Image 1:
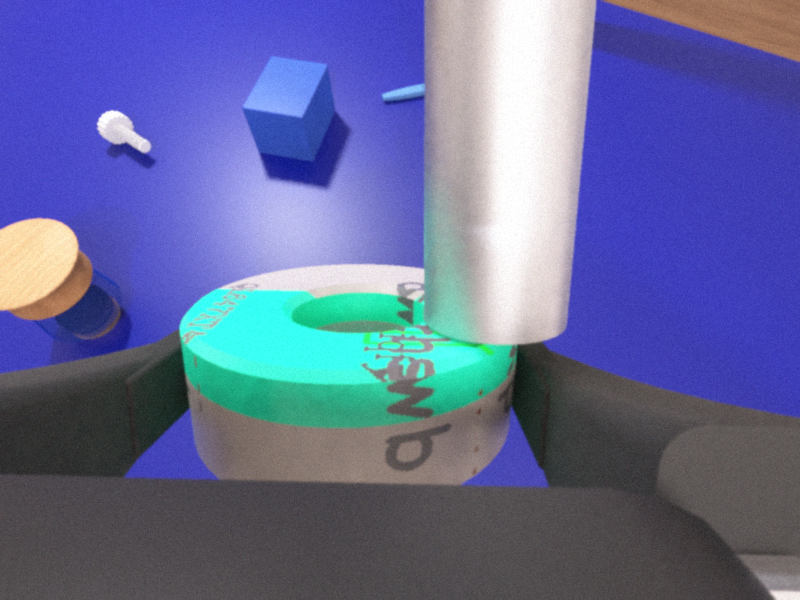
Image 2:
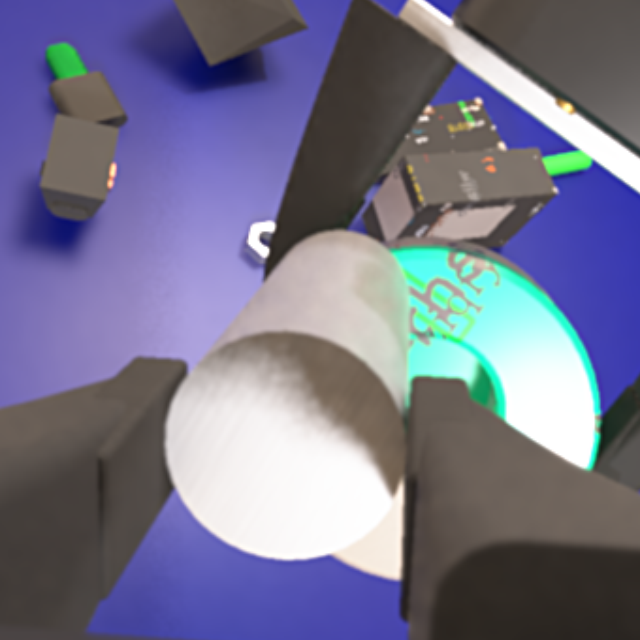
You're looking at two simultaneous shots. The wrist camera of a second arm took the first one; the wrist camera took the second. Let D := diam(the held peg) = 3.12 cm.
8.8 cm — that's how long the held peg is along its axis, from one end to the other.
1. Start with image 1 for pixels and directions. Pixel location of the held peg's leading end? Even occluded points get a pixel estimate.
(493,318)

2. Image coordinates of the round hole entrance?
(361,304)

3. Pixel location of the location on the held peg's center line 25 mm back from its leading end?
(498,204)

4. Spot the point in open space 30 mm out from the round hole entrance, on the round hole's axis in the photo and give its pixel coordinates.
(359,178)

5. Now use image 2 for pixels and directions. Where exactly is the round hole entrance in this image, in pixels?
(425,411)

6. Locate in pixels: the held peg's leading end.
(340,299)

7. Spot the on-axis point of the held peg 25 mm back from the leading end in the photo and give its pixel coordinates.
(330,327)

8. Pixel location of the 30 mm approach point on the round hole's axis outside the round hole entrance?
(425,458)

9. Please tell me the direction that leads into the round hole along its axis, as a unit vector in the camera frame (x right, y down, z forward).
[0.05, -0.18, 0.98]

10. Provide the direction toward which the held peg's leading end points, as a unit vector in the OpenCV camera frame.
[0.04, -0.21, 0.98]

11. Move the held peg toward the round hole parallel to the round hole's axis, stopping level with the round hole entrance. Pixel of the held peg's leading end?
(340,298)

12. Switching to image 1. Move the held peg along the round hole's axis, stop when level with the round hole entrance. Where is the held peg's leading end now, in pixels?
(493,322)

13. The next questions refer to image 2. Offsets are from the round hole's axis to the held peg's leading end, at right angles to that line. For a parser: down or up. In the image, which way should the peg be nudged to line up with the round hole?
down

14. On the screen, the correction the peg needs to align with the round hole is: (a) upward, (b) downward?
(b) downward

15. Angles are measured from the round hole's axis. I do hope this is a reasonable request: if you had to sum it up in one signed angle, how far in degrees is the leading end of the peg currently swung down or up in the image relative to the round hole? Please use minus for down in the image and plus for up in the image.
+2°

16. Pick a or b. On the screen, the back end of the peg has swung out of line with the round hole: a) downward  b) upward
a

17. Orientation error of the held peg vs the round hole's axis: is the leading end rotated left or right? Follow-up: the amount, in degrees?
1° left

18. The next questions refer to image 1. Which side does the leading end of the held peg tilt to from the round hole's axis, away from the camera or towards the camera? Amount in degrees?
1° towards
